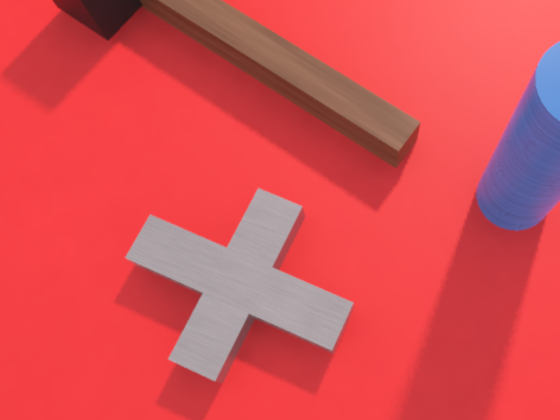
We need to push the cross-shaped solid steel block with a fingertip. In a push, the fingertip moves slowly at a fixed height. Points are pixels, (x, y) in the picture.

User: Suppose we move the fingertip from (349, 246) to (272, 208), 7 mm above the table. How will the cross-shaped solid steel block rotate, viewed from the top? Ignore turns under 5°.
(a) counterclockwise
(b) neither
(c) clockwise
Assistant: a
